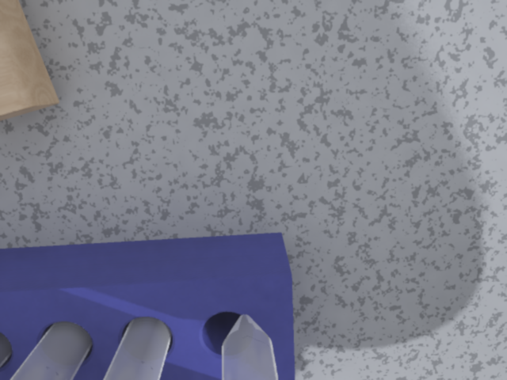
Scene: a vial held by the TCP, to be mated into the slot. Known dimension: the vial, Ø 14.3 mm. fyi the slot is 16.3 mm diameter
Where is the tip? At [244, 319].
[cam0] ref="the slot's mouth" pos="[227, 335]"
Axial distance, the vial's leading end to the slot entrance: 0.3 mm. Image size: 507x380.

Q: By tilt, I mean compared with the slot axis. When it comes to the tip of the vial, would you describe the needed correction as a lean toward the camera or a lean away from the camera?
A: Away

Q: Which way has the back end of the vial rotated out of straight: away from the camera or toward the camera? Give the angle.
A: Away from the camera, 4.9°

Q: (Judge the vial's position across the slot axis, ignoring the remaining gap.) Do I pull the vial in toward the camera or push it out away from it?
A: Push it out away from the camera, 6.4 mm.

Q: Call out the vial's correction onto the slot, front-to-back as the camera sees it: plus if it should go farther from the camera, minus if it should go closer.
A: +6.4 mm

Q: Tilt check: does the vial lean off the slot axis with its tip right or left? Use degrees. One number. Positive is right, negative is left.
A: -3.4

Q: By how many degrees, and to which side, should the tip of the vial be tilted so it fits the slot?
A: 3.4° to the right
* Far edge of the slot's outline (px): [226, 357]
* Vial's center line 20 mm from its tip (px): [249, 367]
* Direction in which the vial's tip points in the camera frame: [-0.08, -0.35, 0.93]
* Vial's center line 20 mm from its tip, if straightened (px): [244, 362]
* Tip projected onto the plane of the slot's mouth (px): [244, 318]
